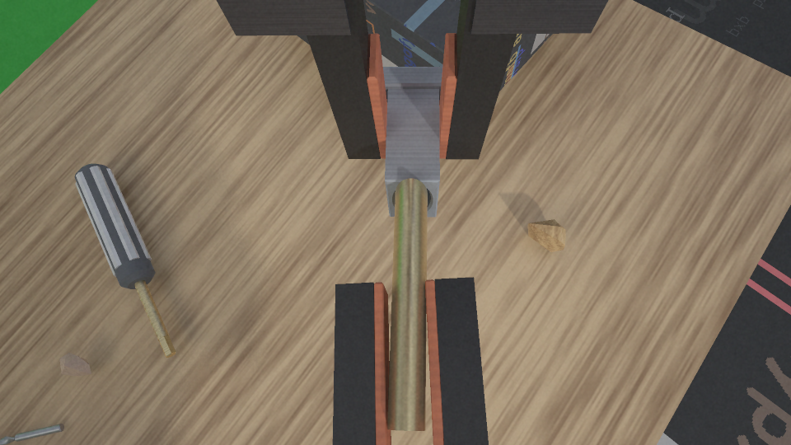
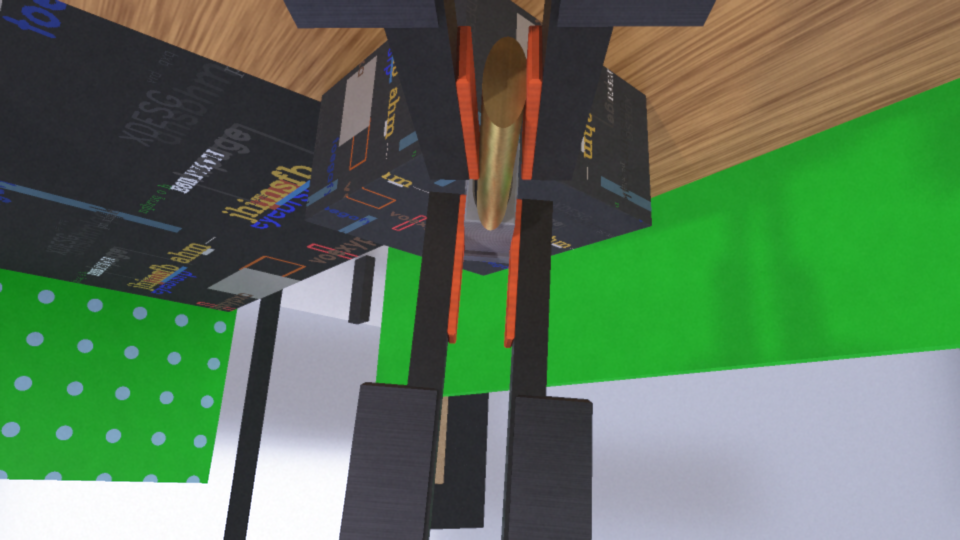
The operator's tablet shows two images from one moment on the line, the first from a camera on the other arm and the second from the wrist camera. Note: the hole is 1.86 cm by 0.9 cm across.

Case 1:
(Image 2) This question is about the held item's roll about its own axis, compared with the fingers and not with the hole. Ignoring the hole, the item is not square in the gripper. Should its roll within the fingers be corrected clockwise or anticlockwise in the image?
Anticlockwise

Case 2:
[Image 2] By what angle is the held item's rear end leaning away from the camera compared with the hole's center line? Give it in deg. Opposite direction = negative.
0

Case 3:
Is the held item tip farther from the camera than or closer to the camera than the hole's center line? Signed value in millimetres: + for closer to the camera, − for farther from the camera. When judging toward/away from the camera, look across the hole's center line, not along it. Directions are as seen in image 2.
4.5

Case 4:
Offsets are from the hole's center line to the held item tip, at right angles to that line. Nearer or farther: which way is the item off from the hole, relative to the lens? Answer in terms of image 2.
Nearer
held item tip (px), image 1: (411, 194)
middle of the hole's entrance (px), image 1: (412, 200)
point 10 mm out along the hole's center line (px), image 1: (412, 239)
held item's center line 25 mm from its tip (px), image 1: (409, 297)
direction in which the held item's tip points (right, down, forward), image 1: [0.03, -0.93, 0.36]
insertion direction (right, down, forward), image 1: [0.02, -0.93, 0.36]
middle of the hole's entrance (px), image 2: (492, 180)
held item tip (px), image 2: (492, 197)
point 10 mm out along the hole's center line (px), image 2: (494, 164)
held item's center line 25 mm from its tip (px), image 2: (497, 153)
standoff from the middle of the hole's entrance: 0.2 mm
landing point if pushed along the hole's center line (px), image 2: (492, 197)
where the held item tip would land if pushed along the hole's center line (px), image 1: (411, 193)
